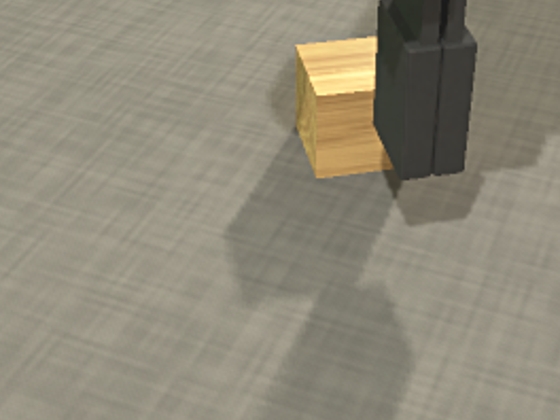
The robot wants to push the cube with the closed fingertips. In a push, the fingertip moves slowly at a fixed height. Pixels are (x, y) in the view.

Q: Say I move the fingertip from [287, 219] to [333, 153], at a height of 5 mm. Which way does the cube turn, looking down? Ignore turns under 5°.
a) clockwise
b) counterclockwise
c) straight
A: a
